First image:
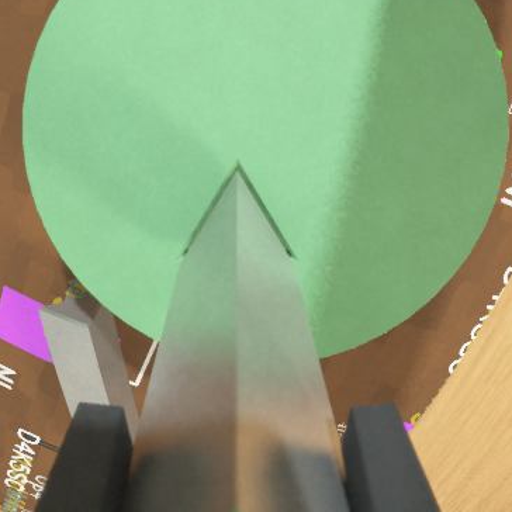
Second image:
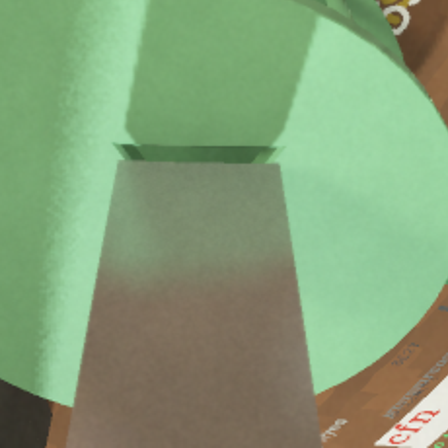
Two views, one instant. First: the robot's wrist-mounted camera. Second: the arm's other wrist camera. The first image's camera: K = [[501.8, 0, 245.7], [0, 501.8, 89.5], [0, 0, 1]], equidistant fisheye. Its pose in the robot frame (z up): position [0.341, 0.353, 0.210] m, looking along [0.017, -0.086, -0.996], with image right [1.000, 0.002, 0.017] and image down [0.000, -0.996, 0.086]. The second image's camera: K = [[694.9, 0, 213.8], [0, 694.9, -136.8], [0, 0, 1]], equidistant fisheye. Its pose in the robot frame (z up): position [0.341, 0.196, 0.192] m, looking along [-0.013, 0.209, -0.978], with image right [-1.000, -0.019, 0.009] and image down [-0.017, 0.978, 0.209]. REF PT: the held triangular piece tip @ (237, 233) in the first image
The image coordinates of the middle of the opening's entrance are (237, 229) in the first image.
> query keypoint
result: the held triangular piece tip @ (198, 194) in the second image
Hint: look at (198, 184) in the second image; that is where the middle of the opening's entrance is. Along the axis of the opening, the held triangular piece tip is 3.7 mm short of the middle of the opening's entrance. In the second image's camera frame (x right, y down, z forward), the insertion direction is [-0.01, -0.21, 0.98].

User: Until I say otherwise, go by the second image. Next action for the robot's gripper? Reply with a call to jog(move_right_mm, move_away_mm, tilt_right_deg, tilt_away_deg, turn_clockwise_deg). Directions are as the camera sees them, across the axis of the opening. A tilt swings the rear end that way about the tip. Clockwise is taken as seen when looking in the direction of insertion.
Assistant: jog(0.0, 0.0, 0, 0, 0)
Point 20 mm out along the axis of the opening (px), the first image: (236, 255)
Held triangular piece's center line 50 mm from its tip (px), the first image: (236, 319)
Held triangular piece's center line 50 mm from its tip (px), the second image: (195, 371)
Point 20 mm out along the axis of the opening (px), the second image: (197, 242)
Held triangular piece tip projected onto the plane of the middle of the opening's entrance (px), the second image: (198, 184)
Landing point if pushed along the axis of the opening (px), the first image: (237, 228)
